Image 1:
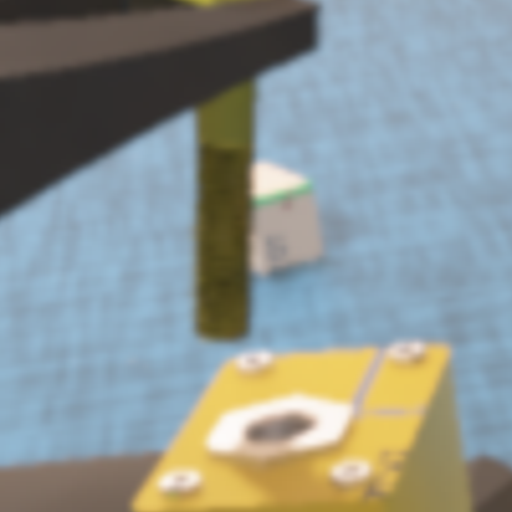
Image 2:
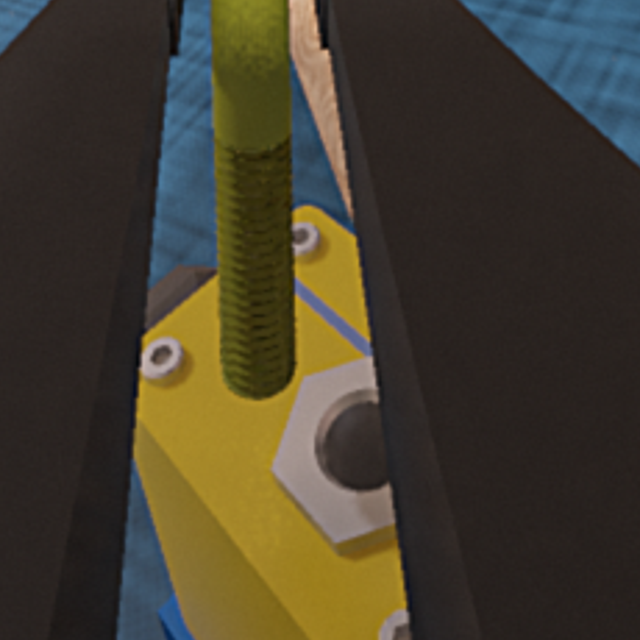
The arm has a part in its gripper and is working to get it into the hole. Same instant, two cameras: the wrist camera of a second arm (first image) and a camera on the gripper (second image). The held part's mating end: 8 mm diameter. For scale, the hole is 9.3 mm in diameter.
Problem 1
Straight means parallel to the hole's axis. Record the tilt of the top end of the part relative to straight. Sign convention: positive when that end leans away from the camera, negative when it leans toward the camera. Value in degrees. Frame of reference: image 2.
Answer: 3°

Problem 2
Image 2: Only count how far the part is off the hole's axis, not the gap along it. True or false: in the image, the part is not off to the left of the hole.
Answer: False

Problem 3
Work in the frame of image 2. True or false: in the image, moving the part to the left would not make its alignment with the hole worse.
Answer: False

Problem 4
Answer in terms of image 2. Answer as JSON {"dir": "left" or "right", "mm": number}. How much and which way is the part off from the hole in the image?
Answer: {"dir": "left", "mm": 8.8}

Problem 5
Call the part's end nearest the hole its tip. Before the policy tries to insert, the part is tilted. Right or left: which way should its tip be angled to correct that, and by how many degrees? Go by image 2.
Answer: Right, 11 degrees

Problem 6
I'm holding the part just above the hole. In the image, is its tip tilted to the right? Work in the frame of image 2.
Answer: No
